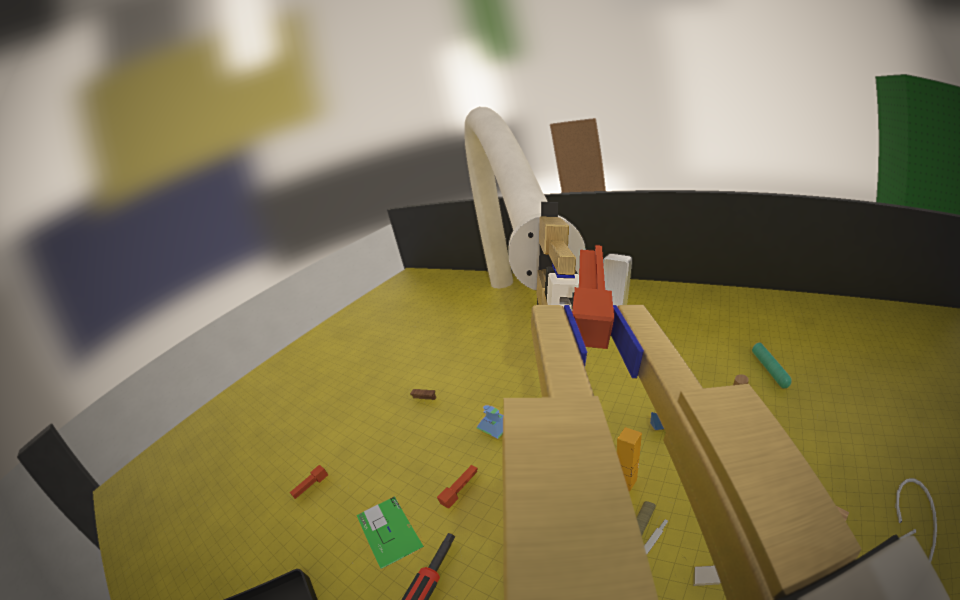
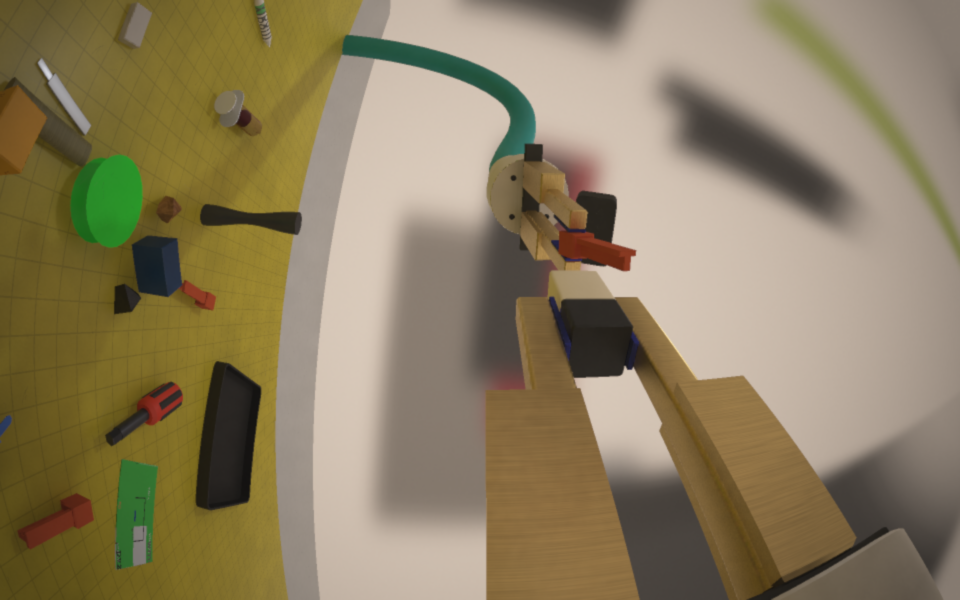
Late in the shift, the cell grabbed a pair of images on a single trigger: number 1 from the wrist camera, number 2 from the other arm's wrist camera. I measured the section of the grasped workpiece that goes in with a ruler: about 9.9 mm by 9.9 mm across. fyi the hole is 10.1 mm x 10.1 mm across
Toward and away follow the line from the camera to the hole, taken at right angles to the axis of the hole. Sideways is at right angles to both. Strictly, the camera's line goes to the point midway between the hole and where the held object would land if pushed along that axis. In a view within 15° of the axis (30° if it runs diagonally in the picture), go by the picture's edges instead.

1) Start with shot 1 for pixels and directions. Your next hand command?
Swing the grasped workpiece's rear end 9 degrees right and 15 degrees toward the top of the picture, pivoting on its leading end. Shift the grasped workpiece 5 mm left and 32 mm toward the bottom of the picture. Then guide it straight in.
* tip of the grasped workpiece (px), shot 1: (590, 254)
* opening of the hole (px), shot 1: (568, 301)
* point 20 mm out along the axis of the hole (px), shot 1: (574, 313)
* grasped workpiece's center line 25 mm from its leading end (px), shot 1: (590, 280)
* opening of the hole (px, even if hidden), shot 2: (571, 293)
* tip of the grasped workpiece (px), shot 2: (627, 261)
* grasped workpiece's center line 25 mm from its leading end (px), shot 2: (599, 251)
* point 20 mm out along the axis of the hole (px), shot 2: (562, 273)
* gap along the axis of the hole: 25 mm
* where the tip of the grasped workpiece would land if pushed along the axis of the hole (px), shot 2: (648, 283)
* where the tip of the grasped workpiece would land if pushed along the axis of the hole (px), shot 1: (580, 244)
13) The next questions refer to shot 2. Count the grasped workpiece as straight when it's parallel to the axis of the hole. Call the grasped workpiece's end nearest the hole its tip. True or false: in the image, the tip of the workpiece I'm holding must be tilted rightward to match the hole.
False
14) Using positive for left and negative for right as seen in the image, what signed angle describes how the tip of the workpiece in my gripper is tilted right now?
-18°
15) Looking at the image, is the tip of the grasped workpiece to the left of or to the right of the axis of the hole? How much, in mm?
28 mm right
